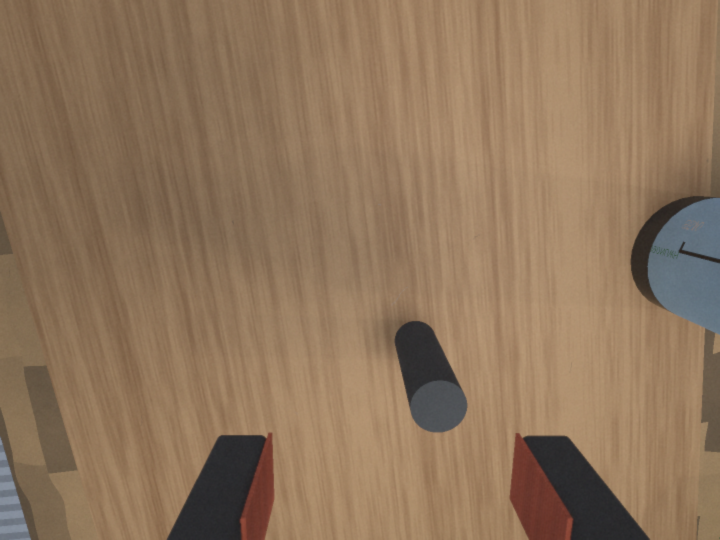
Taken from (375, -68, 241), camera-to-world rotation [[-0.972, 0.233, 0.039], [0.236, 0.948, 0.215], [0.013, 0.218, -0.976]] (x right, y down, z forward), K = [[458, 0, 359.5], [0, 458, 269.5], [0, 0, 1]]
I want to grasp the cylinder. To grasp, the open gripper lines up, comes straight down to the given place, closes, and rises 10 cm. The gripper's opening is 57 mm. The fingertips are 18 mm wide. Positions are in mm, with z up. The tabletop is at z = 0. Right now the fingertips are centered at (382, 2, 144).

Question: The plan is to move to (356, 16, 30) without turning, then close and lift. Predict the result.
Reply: A finger catches its edge, and pushes it aside.
